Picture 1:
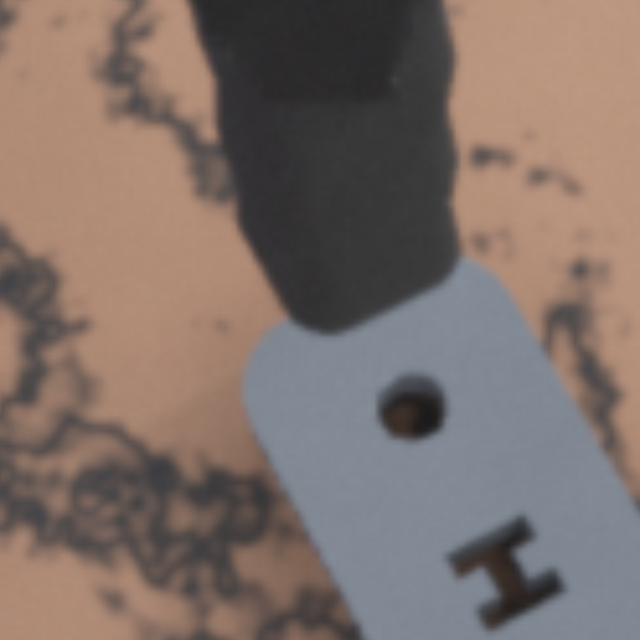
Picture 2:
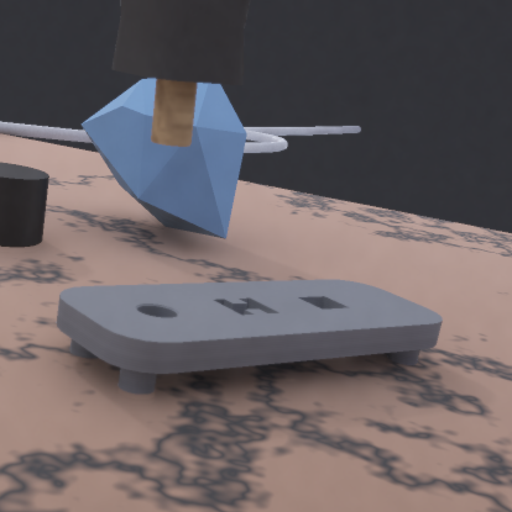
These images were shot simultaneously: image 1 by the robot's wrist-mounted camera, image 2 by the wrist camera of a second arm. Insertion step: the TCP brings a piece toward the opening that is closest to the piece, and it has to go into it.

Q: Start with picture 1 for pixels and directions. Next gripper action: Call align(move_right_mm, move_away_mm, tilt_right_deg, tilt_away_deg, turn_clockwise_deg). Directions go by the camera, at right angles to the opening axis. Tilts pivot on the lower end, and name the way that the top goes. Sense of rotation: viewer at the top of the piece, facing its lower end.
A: align(3.4, -2.5, 0, -3, 0)
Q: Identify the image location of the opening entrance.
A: x=411, y=407
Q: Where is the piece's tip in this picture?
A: x=353, y=277
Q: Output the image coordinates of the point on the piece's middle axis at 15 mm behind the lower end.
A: x=341, y=186
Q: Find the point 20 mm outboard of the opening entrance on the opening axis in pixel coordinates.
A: x=403, y=322
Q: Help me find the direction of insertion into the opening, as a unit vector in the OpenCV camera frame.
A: [-0.01, 0.35, 0.94]
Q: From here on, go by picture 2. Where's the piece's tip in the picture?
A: x=170, y=143
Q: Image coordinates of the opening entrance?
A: x=157, y=310
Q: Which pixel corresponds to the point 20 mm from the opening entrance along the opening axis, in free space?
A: x=178, y=171
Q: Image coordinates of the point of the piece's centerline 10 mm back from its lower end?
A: x=178, y=64
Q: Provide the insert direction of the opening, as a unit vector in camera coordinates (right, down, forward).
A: [-0.16, 0.93, 0.33]
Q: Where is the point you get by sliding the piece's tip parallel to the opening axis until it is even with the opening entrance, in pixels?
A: x=145, y=316
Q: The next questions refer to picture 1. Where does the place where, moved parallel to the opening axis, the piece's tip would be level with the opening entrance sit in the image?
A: x=368, y=384
